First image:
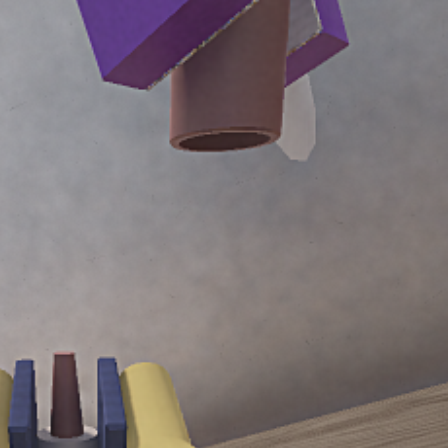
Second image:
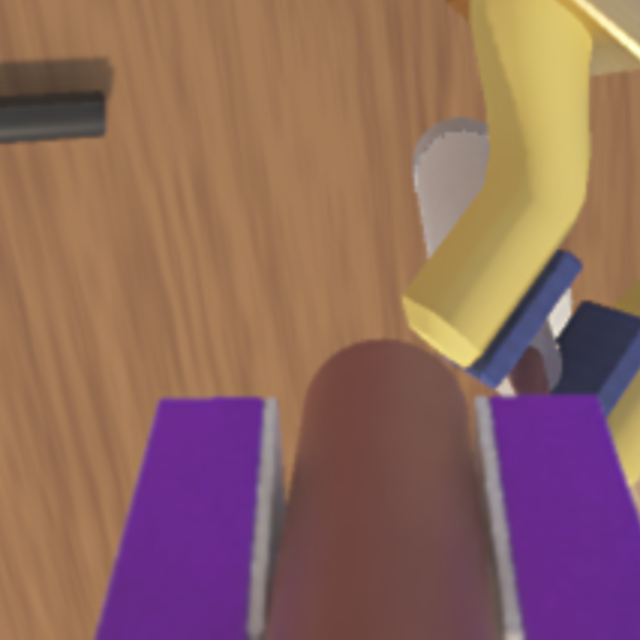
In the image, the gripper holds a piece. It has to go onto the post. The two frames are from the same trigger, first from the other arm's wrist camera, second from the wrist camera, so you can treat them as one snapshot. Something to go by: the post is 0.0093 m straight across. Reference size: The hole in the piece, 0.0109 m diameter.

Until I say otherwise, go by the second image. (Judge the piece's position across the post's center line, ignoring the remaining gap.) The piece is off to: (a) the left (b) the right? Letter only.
a

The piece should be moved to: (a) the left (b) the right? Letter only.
b

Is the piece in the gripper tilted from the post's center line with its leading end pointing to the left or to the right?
Right

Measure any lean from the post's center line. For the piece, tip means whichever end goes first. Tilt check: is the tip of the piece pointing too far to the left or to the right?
right

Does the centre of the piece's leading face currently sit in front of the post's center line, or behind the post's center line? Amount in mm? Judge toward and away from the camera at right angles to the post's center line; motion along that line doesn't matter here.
16 mm in front

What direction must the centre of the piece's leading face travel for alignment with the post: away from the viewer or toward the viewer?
Away
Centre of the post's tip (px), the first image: [64, 352]
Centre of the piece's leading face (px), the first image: [223, 142]
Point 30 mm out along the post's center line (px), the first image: [54, 103]
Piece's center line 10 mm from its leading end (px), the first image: [228, 51]
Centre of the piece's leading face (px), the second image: [385, 417]
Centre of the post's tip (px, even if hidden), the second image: [539, 415]
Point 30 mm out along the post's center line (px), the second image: [604, 619]
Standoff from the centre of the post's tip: 25 mm
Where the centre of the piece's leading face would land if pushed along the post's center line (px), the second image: [379, 291]
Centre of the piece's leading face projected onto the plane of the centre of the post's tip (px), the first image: [218, 345]

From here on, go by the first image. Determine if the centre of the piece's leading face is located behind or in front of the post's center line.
Behind

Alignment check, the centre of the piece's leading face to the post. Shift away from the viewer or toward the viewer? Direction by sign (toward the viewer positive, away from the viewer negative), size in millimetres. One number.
4

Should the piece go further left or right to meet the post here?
left

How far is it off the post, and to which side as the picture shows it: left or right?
20 mm to the right
